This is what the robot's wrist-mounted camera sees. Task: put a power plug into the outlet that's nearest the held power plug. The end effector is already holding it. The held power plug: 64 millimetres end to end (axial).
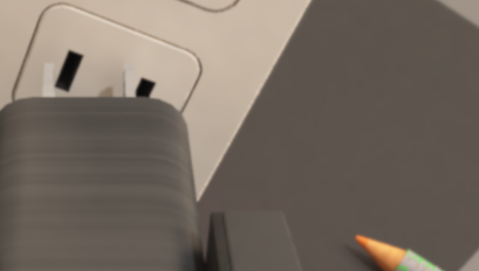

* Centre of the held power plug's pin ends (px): (89, 78)
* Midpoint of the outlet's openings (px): (104, 84)
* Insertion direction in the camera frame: [0.09, -0.64, 0.76]
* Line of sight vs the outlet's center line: 30°
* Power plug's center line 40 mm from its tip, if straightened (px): (62, 228)
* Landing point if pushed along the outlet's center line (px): (90, 72)

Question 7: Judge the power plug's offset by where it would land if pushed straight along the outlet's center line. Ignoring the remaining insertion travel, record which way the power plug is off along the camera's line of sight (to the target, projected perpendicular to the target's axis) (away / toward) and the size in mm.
Toward, 1.8 mm

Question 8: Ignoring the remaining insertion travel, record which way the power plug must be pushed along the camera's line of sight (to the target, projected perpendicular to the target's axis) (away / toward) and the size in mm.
Away, 1.8 mm

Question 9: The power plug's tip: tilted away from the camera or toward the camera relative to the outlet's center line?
Toward

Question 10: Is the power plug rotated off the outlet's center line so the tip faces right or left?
Left

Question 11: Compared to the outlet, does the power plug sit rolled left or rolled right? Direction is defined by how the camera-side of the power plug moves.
Left
